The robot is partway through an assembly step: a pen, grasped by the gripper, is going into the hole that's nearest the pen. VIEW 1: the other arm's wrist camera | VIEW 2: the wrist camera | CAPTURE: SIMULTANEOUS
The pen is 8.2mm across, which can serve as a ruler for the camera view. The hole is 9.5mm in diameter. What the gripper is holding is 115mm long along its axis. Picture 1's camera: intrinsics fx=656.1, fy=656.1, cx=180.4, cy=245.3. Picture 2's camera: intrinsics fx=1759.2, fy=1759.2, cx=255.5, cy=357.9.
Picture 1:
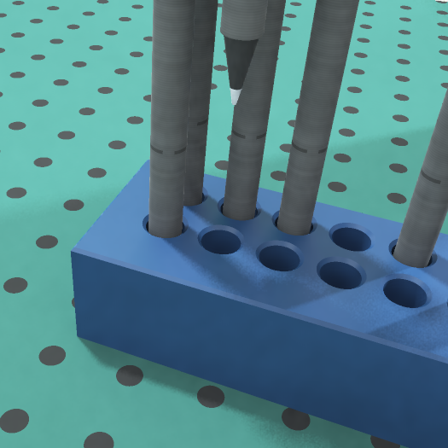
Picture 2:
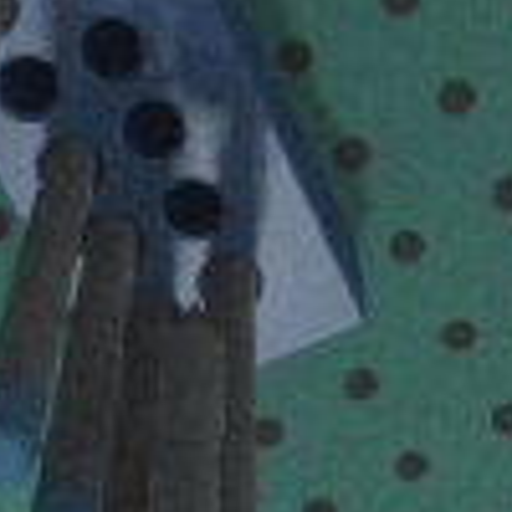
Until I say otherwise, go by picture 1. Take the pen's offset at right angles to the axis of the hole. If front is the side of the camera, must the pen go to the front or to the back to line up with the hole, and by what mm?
To the back, 1.6 mm.
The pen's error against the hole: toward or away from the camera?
Toward
